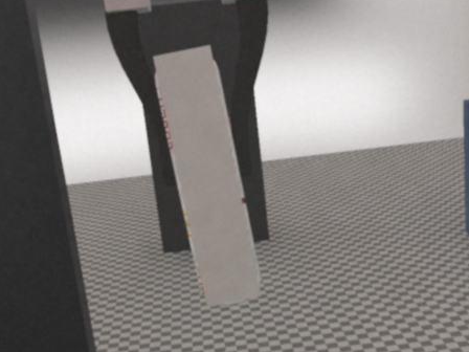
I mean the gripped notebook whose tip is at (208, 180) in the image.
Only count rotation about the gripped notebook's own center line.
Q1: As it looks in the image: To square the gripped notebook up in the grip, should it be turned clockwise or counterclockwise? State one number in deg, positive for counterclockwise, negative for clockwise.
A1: -5
